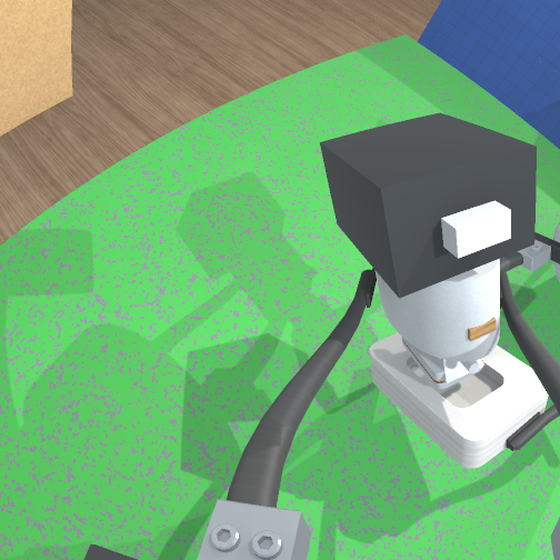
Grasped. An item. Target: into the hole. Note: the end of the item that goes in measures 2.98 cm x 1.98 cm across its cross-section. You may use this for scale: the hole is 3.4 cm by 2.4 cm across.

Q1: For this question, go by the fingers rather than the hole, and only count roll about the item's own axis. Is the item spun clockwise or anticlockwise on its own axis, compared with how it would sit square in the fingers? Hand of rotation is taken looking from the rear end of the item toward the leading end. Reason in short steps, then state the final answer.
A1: Across its leading end, its midline runs from (419, 367) to (463, 347)
Square in the fingers, that would run from (416, 358) to (466, 355)
So it's rolled about 29° anticlockwise
Answer: anticlockwise

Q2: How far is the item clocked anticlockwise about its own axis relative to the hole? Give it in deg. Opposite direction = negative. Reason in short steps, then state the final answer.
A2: Across its leading end, its midline runs from (419, 367) to (463, 347)
Matched to the hole, that would run from (422, 370) to (460, 344)
So it's rolled about 11° clockwise
Answer: -11

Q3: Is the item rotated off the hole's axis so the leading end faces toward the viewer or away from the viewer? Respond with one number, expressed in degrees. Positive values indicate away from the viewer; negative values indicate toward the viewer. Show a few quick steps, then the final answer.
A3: If it were straight, the item would be seen about 49° from end-on
It's seen about 45° from end-on
Its rear end leans 49 - 45 = 4° toward the viewer, so its leading end points away from the viewer
Answer: +4

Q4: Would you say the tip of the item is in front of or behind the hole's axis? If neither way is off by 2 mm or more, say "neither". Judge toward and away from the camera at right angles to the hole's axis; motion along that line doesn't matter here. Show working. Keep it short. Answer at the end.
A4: Leading end at (441, 357), hole at (454, 371)
Gap along the axis ≈ 2.9 mm
Pushed straight in, it lands at (441, 363)
Its miss has a component of 7.6 px away from the viewer
Scale that way ≈ 1.77 px/mm
Offset = 7.6 / 1.77 = 4.3 mm
Answer: behind

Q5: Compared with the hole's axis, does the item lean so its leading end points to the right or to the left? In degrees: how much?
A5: right, 5°

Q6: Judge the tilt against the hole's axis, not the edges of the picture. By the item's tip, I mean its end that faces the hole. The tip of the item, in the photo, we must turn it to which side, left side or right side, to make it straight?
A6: left
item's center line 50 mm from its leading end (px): (428, 241)
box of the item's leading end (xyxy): [403, 327, 483, 391]
